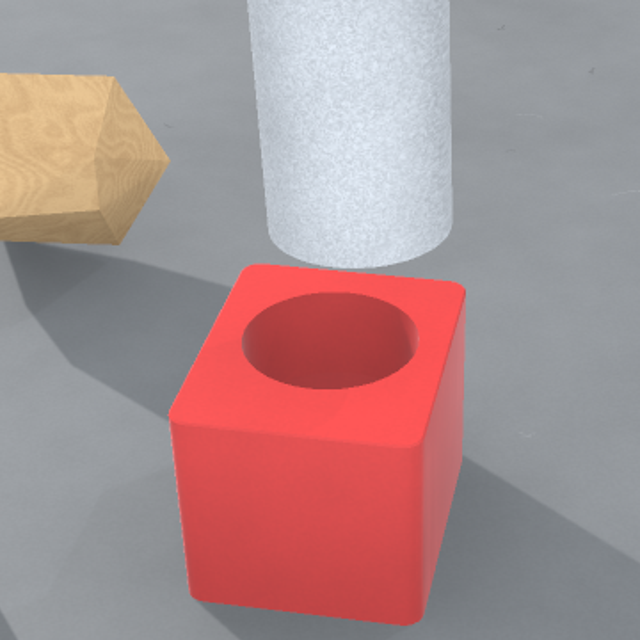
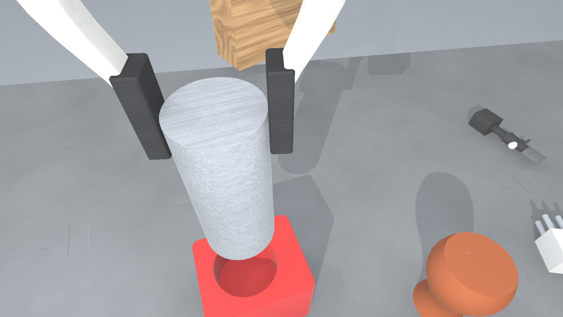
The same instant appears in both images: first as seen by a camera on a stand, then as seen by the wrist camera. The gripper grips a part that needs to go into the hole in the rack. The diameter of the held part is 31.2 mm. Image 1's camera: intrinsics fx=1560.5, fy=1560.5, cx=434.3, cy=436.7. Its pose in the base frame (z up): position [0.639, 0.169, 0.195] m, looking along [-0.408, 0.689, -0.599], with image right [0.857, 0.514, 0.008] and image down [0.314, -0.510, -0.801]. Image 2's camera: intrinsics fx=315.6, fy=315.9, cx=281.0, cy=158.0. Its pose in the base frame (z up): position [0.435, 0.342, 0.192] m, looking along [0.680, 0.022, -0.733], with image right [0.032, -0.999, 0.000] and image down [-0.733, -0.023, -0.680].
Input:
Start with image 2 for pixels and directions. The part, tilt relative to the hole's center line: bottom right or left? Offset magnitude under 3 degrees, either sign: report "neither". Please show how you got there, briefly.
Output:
Bottom at [240, 227]
50 mm back along its center line: [224, 154]
If it were straight, that would be at [226, 150]
The difference has a component of 2.8 px left
At about 2.99 px/mm, that's 2.8 / 2.99 = 0.9 mm
Its tail end leans asin(0.9 / 50) = 1° that way, so its bottom points right
Answer: neither
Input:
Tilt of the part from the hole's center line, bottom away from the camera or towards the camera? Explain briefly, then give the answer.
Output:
Bottom at [240, 227]
50 mm back along its center line: [224, 154]
If it were straight, that would be at [226, 150]
The difference has a component of 3.5 px towards the camera
At about 2.1 px/mm, that's 3.5 / 2.1 = 1.7 mm
Its tail end leans asin(1.7 / 50) = 2° that way, so its bottom points away from the camera
Answer: away
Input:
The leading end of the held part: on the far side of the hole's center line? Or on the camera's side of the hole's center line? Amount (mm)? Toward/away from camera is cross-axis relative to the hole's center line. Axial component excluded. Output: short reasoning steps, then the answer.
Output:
Image 2: bottom at [240, 227], hole at [245, 264]
Image 1: bottom at [360, 223], hole at [330, 338]
Let g be the gap along the axis, d the offset away from image 2's camera, and s the offset to the right in image 2
s ≈ 0.9 mm
In image 2 it looks 16.4 mm out along the axis: 0.42 g + 0.91 d - 0.01 s = 16.4
In image 1 it looks 19.3 mm out along the axis: 0.84 g - 0.18 d - 0.52 s = 19.3
Solving: g = 24.9 mm, d = 6.5 mm
Answer: far side, 6.5 mm
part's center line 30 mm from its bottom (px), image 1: [351, 53]
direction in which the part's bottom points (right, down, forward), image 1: [0.02, 0.82, 0.58]
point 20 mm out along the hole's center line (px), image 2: [241, 245]
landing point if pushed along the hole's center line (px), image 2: [245, 252]
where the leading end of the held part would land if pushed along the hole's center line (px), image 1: [363, 346]
